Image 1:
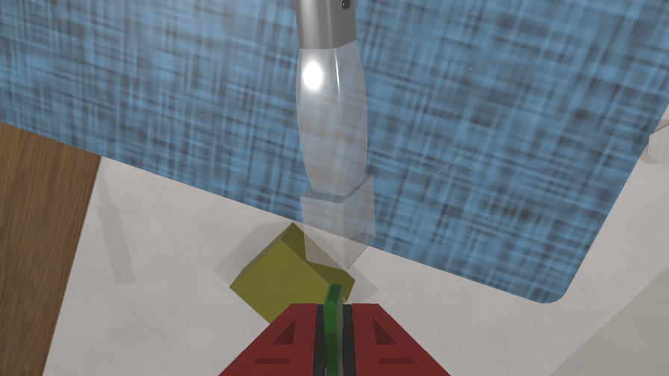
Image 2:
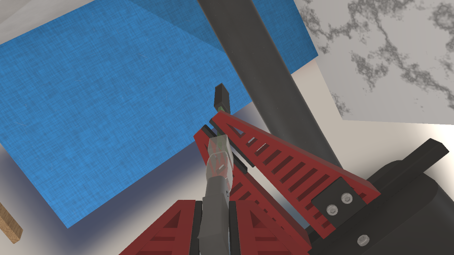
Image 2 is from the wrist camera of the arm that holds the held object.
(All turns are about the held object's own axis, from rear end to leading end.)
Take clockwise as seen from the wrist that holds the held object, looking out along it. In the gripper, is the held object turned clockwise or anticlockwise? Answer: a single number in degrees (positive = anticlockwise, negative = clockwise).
16.3
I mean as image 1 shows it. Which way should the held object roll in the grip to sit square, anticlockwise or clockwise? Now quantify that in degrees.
Clockwise, 16.3°
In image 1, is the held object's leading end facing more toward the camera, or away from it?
Away
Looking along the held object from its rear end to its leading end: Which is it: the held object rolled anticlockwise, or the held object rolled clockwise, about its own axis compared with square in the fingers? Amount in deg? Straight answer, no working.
Anticlockwise, 16.3°
